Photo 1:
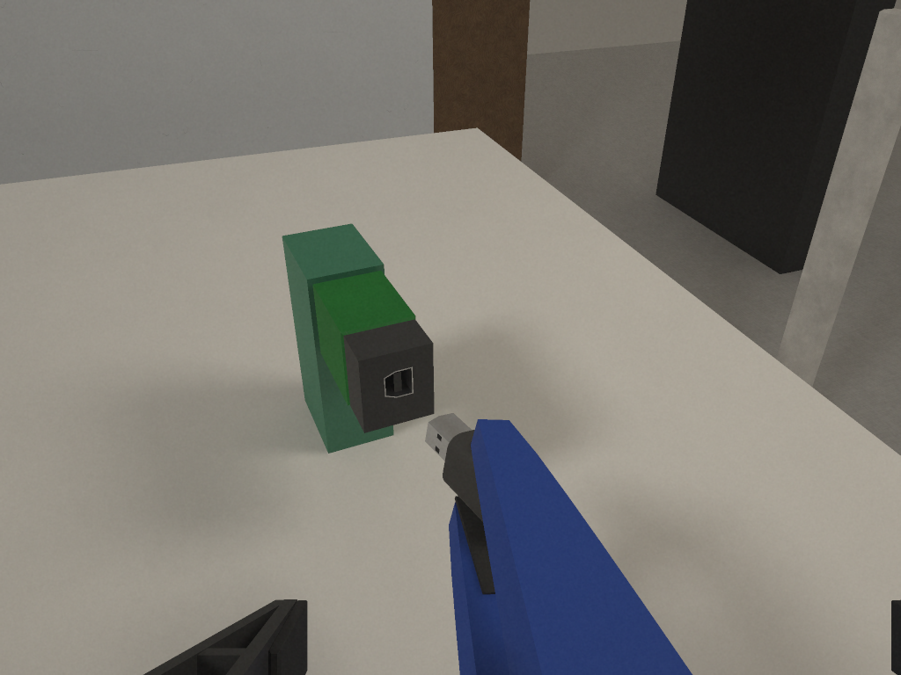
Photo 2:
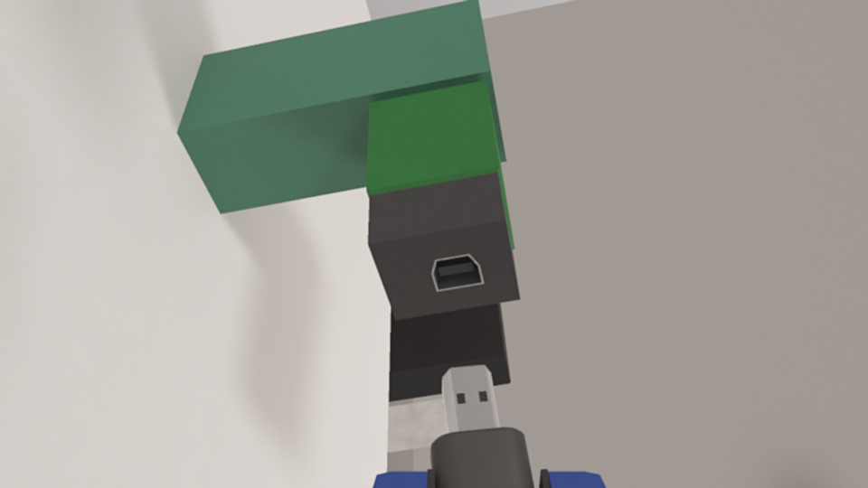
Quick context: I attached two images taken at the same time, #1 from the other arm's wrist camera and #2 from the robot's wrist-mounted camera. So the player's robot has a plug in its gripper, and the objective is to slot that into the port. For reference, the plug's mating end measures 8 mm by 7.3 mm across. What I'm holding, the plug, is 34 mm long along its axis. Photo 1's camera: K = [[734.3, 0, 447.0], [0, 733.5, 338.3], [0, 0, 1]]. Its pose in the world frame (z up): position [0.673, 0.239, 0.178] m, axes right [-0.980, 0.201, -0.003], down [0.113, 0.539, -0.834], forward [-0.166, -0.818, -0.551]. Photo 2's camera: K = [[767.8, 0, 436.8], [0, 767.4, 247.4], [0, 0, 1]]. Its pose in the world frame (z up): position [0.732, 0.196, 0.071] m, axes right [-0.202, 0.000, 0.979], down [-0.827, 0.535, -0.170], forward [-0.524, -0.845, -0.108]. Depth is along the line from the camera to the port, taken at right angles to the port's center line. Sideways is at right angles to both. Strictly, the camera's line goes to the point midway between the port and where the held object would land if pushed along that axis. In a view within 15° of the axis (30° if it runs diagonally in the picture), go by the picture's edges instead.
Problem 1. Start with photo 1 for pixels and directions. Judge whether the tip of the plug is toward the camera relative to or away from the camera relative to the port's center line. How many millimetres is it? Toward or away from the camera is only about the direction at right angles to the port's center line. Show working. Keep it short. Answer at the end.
Photo 1: tip at (438, 428), port at (398, 383)
Photo 2: tip at (466, 375), port at (456, 272)
Let g be the gap along the axis, d the offset away from photo 1's camera, and s the offset to the right in photo 1
s ≈ 2.4 mm
In photo 1 it looks 14.7 mm out along the axis: 0.65 g + 0.76 d - 0.01 s = 14.7
In photo 2 it looks 0.2 mm across the axis (right is positive): -0.86 d + 0.51 s = 0.2
Solving: g = 21.3 mm, d = 1.2 mm
=> away, 1.2 mm
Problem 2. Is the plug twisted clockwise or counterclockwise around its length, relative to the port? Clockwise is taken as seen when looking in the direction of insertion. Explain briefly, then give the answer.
Across its tip, its midline runs from (426, 431) to (450, 425)
Matched to the port, that would run from (425, 433) to (450, 423)
So it's rolled about 12° clockwise
=> clockwise
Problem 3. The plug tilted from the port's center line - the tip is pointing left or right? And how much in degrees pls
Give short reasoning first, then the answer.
Tip at (438, 428)
10 mm back along its center line: (460, 450)
If it were straight, that would be at (454, 453)
The difference has a component of 6.9 px right
At about 4.18 px/mm, that's 6.9 / 4.18 = 1.7 mm
Its back end leans asin(1.7 / 10) = 10° that way, so its tip points left
=> left, 10°
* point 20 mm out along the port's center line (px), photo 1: (426, 427)
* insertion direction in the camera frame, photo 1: [-0.40, -0.50, 0.77]
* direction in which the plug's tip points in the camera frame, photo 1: [-0.54, -0.43, 0.72]
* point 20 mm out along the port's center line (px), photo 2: (463, 359)
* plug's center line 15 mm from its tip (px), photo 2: (479, 463)
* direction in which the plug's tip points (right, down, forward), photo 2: [-0.11, -0.79, 0.60]
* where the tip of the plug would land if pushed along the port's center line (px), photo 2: (458, 282)
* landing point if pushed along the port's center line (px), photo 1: (407, 381)
